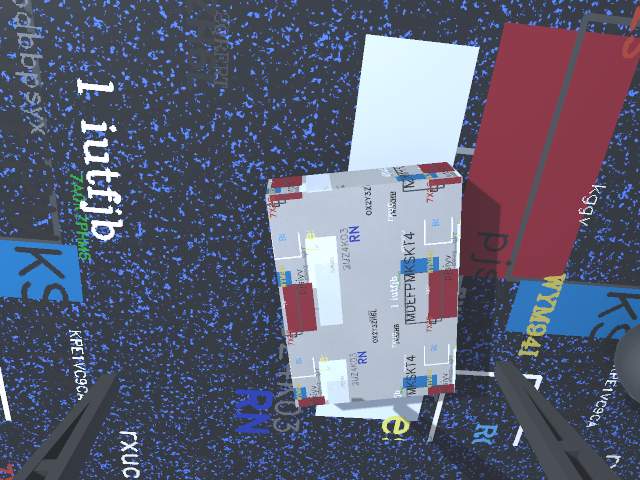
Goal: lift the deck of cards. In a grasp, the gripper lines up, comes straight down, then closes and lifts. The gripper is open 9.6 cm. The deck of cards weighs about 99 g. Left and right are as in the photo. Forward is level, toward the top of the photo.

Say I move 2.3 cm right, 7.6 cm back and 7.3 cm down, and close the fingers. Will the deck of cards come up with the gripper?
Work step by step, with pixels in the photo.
Open fingertips: (253, 401) and (460, 394)
Their height above the table: 0.5 cm
Way in: clear.
Between the pads: nothing. They close 0.6 cm to the side of it.
Answer: No

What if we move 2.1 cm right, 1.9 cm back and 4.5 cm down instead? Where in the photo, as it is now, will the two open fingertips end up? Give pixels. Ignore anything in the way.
(231, 334) and (499, 326)

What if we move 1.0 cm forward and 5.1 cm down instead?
(165, 256) and (444, 249)

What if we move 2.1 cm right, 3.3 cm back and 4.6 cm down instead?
(234, 364) and (491, 356)

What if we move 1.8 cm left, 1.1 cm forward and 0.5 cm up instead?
(22, 359) and (435, 346)
